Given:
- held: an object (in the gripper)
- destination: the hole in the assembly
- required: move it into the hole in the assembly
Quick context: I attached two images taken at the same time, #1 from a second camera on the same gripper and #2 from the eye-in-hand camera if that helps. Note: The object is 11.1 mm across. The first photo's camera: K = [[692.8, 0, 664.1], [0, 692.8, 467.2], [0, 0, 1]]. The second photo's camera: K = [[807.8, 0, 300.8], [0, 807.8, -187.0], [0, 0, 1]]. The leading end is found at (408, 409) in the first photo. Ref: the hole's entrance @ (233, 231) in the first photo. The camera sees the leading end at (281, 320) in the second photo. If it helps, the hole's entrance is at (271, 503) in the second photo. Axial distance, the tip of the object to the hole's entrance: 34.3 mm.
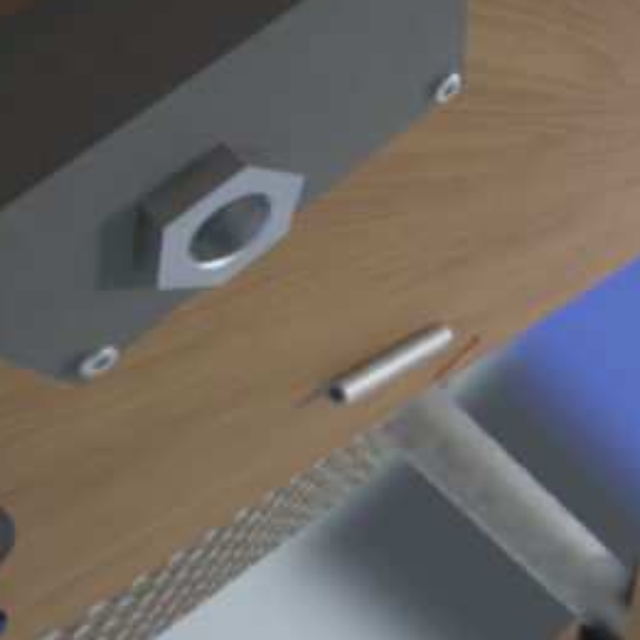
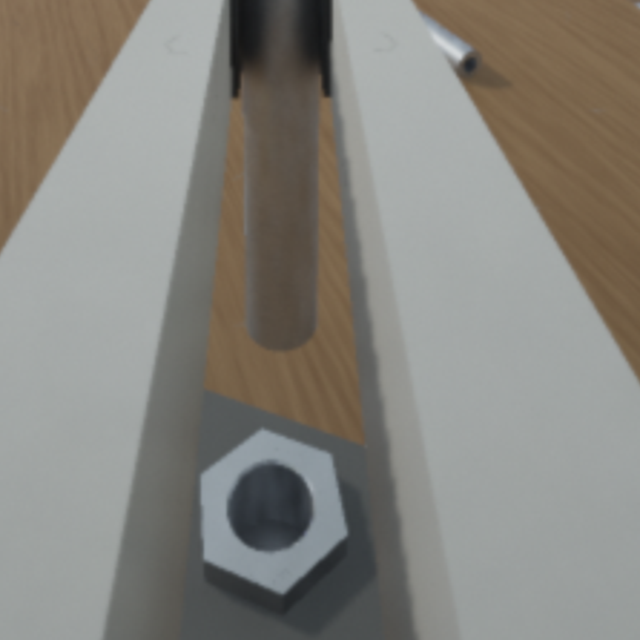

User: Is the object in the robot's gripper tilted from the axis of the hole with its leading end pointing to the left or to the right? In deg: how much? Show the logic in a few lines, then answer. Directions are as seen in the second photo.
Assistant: Leading end at (281, 320)
50 mm back along its center line: (281, 21)
If it were straight, that would be at (281, 21)
The difference has a component of 0.0 px to the right
At about 7.04 px/mm, that's 0.0 / 7.04 = 0.0 mm
Its back end leans asin(0.0 / 50) = 0° that way
=> 0°

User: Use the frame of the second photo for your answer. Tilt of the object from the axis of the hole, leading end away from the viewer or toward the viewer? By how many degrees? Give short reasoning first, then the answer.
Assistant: Leading end at (281, 320)
50 mm back along its center line: (281, 21)
If it were straight, that would be at (281, 21)
The difference has a component of 0.0 px away from the viewer
At about 3.23 px/mm, that's 0.0 / 3.23 = 0.0 mm
Its back end leans asin(0.0 / 50) = 0° that way
=> 0°
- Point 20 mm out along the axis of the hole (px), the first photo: (341, 333)
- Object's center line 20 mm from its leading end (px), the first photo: (504, 500)
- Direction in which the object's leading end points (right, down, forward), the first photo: [-0.70, -0.70, -0.17]
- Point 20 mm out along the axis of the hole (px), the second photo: (270, 401)
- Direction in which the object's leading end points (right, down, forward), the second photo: [0.00, 0.98, 0.21]
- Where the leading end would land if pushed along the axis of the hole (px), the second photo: (281, 498)
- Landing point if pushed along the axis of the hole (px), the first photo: (228, 240)

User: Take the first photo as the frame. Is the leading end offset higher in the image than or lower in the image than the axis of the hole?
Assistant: Lower
